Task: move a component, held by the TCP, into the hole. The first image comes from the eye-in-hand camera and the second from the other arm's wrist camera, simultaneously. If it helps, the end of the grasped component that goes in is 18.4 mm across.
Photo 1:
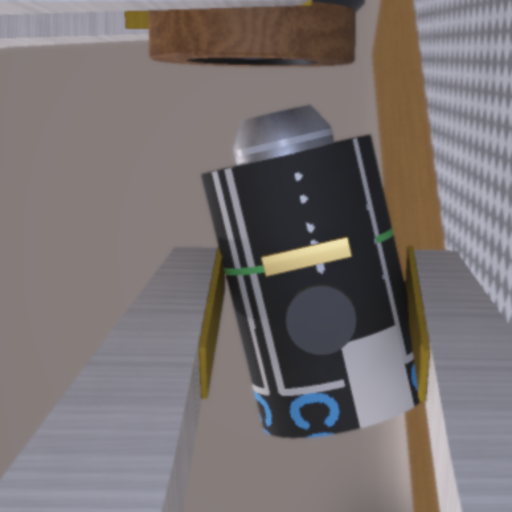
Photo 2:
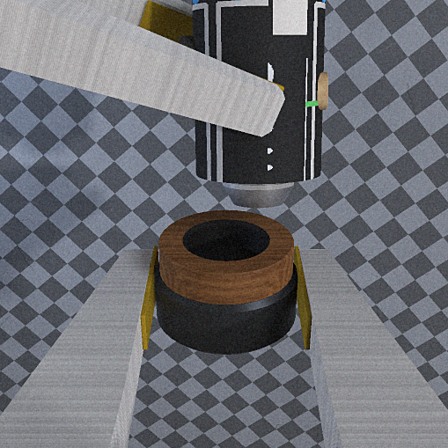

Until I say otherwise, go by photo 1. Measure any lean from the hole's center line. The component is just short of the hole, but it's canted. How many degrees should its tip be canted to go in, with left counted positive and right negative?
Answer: -13.9°

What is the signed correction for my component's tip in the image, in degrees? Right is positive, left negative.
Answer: 13.9°

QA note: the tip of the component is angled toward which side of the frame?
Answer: Left

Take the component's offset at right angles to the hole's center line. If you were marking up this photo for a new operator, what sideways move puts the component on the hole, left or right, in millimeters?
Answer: Left, 4 mm

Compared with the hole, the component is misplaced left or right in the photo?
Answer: Right

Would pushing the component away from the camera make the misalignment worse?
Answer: Yes
